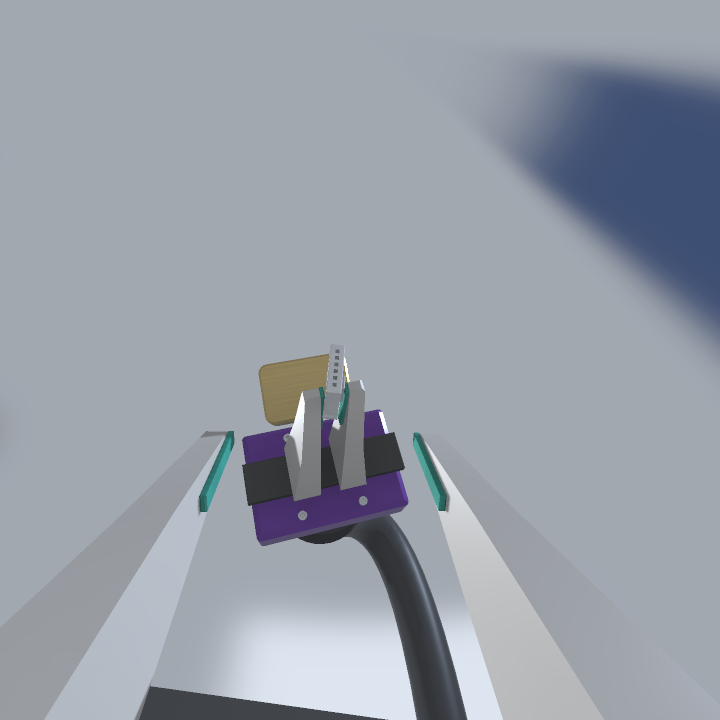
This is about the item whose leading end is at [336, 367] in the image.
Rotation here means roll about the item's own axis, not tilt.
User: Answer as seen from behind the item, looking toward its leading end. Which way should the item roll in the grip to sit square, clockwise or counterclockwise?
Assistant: Clockwise
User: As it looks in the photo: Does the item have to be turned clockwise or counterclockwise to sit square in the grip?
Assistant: Counterclockwise
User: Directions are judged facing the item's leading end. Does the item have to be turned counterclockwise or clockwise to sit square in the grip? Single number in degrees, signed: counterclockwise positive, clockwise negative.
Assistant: 18
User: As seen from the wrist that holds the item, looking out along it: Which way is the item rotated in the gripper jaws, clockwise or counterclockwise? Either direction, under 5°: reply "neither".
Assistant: Counterclockwise
